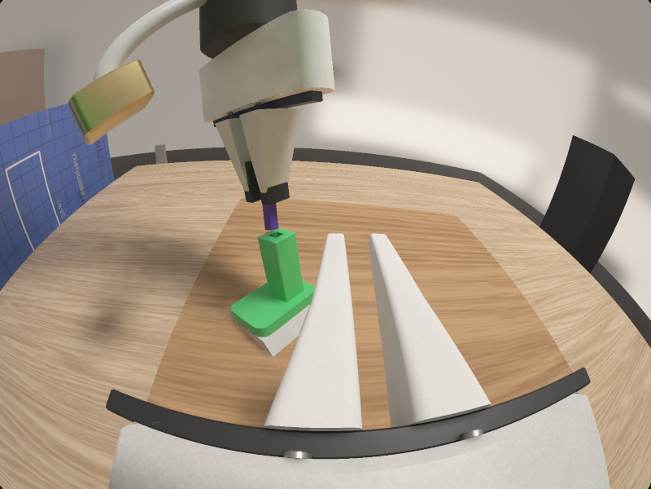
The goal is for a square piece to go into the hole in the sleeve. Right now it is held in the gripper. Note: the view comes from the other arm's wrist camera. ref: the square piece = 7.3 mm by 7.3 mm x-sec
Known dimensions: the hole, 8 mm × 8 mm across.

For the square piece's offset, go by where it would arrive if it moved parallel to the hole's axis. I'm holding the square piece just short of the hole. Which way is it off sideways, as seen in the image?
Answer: Left.

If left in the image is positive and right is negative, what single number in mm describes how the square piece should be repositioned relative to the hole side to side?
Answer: -2.5 mm

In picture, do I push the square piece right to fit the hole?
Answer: Yes

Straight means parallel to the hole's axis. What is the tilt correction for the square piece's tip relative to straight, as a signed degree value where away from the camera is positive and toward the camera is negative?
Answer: +15°

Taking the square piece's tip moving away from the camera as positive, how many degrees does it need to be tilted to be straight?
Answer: 15°

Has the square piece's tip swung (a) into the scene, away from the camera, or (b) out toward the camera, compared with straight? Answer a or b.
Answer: b
